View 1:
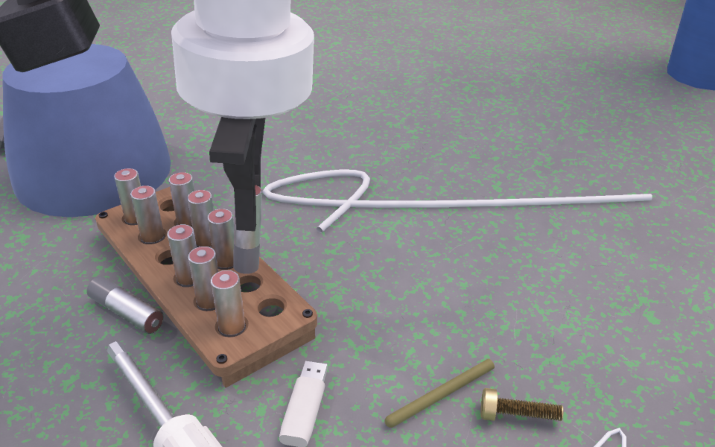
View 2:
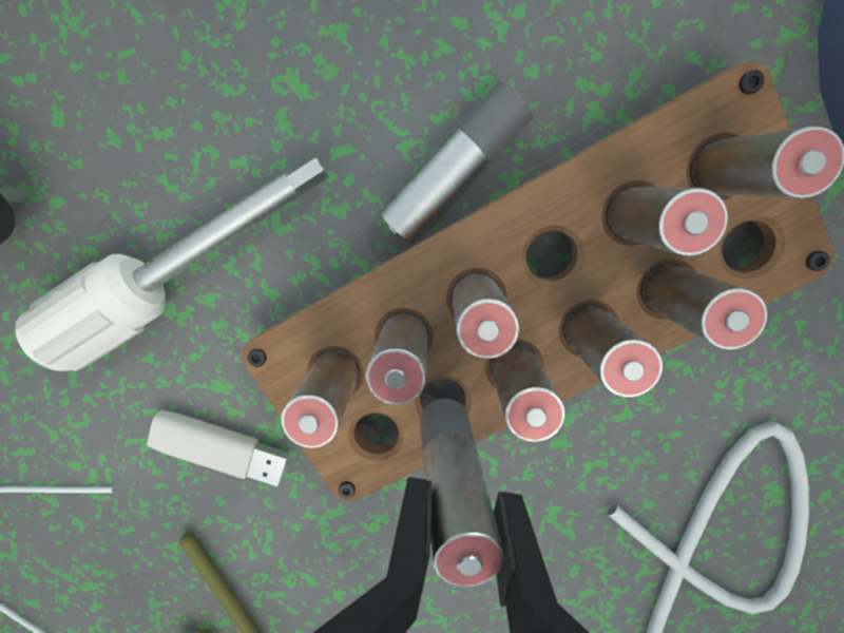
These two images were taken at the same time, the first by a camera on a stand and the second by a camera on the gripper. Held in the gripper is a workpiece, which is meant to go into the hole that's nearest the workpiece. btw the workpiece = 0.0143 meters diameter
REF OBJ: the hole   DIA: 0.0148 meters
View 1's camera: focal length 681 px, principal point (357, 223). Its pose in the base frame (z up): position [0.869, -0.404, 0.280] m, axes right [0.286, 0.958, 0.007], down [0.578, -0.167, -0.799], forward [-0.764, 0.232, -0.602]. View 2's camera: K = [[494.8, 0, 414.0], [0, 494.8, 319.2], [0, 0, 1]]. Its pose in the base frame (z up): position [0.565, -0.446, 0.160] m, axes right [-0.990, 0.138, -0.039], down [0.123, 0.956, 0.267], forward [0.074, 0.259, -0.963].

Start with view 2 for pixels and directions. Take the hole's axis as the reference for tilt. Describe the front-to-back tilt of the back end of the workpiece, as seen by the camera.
Leaning away from the camera

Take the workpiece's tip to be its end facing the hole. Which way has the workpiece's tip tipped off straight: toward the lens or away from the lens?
Toward the lens, by 7°.

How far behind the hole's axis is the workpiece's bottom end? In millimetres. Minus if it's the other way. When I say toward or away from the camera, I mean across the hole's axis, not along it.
0.1

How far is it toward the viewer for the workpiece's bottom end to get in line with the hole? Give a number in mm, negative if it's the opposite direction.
0.1

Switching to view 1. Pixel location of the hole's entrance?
(247, 281)

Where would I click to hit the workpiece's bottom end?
(246, 267)

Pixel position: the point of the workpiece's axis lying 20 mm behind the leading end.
(247, 237)

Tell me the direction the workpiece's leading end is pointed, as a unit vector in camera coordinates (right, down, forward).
[-0.11, 0.85, 0.51]

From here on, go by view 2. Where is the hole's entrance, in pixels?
(443, 402)

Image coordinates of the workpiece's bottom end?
(443, 419)

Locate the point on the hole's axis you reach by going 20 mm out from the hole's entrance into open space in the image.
(444, 433)

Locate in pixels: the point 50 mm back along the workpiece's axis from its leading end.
(469, 561)

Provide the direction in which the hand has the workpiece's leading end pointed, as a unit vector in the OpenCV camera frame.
[-0.05, -0.38, 0.92]

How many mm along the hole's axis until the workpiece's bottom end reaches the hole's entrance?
11.2 mm

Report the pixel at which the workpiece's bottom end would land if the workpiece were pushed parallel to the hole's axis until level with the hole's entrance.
(443, 402)

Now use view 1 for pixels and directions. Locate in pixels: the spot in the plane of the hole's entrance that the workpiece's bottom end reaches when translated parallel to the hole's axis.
(247, 281)
